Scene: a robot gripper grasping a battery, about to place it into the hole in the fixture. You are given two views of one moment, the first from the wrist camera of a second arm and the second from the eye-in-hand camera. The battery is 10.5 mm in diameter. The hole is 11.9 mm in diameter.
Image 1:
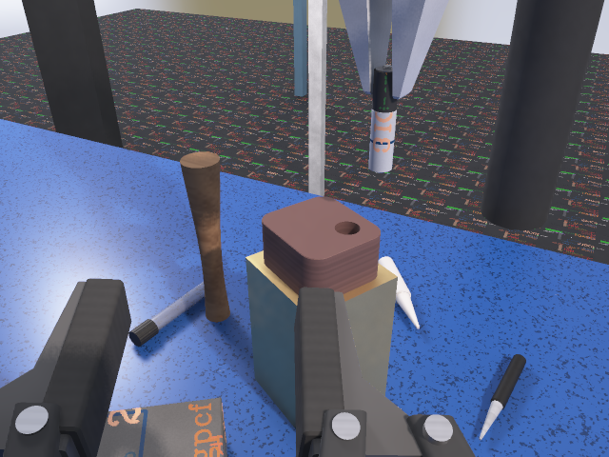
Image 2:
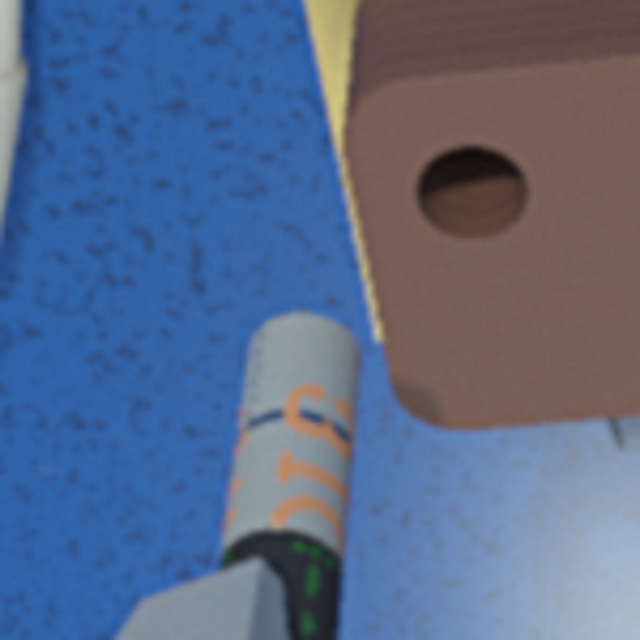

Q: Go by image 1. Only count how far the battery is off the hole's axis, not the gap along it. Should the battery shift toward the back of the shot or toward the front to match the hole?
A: Toward the front
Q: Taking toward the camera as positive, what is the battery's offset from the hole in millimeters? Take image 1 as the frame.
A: -7.8 mm
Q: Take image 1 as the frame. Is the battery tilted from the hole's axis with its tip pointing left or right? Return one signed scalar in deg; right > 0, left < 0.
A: 0
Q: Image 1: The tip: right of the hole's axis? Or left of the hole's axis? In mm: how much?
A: Right, 13.3 mm
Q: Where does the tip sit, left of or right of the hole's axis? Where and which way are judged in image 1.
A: Right
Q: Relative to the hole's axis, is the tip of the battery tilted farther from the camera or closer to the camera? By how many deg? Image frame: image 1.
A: Closer, 1°
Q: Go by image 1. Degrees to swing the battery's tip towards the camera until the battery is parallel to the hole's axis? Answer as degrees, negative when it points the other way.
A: -1
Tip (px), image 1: (380, 168)
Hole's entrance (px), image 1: (347, 228)
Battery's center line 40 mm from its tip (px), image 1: (386, 78)
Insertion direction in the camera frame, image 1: [0.01, 0.85, 0.52]
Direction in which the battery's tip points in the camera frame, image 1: [0.01, 0.86, 0.50]
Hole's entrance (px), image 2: (472, 193)
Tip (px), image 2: (306, 354)
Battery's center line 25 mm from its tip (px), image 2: (284, 549)
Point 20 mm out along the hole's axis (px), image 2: (470, 314)
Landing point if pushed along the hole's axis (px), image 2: (324, 183)
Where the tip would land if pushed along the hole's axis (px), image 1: (376, 221)
